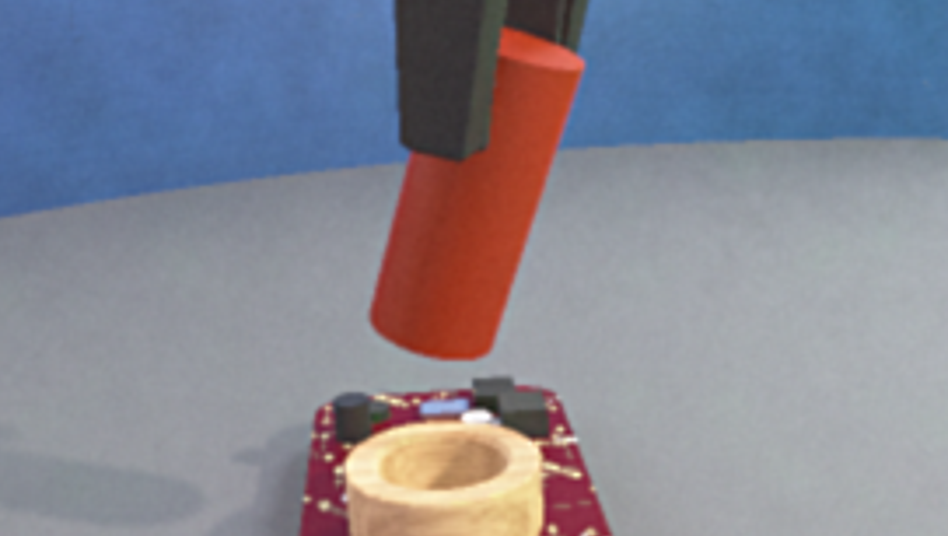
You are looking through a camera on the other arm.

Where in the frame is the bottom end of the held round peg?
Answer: (431, 328)

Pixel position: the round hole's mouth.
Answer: (442, 459)

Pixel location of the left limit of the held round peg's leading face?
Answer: (368, 315)

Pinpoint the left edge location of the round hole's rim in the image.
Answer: (377, 463)

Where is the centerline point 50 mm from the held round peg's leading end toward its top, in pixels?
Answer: (514, 48)

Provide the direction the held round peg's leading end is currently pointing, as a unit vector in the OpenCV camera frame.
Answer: [-0.28, 0.76, 0.58]

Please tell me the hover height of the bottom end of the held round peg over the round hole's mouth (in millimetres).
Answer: 22.6 mm

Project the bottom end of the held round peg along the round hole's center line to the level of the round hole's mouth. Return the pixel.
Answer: (438, 449)

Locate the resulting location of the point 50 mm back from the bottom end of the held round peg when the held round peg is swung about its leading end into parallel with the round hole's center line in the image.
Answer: (417, 31)

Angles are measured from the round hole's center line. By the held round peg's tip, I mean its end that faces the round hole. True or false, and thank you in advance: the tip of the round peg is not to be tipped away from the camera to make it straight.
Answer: True

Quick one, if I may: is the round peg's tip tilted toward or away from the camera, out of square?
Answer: Away

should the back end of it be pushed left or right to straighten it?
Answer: left

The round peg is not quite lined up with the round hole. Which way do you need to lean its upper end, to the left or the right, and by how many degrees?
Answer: To the left, 16.9°

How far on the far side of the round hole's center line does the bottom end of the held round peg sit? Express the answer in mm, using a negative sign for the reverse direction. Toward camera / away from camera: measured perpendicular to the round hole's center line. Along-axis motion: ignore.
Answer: 4.1

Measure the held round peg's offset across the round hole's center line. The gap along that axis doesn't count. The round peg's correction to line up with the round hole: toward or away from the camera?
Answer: Toward
